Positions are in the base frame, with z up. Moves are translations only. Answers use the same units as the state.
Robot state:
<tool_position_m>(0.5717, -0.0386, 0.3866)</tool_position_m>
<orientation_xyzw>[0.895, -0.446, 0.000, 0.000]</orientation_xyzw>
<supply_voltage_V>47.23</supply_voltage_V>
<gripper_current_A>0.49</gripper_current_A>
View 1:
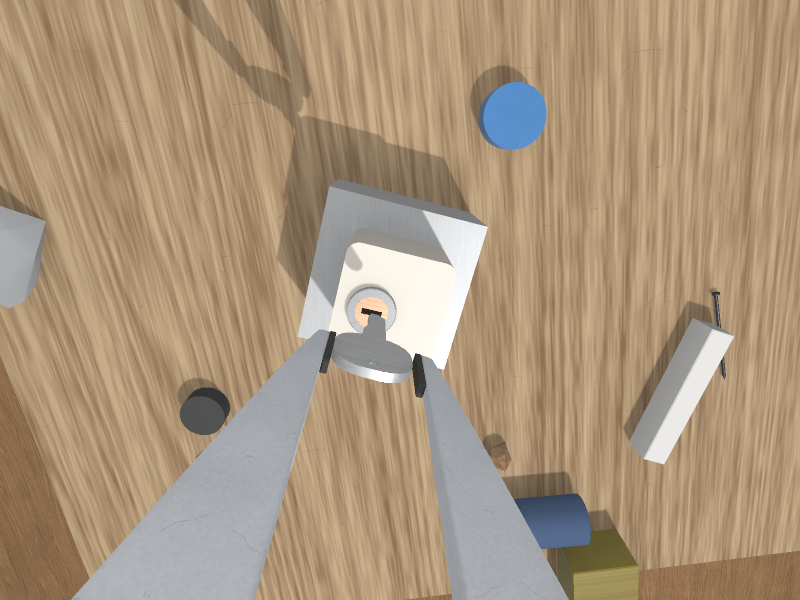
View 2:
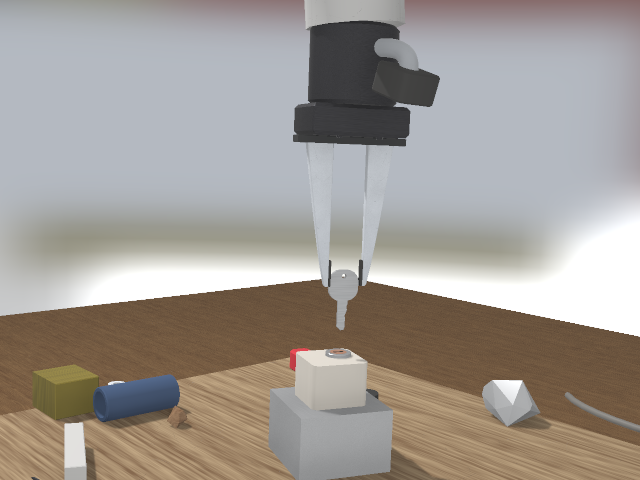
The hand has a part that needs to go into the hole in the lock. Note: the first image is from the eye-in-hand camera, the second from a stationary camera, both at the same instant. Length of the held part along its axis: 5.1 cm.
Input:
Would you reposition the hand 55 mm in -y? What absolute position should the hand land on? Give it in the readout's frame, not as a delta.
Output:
(0.5717, -0.0936, 0.3866)
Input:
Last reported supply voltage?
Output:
47.23 V
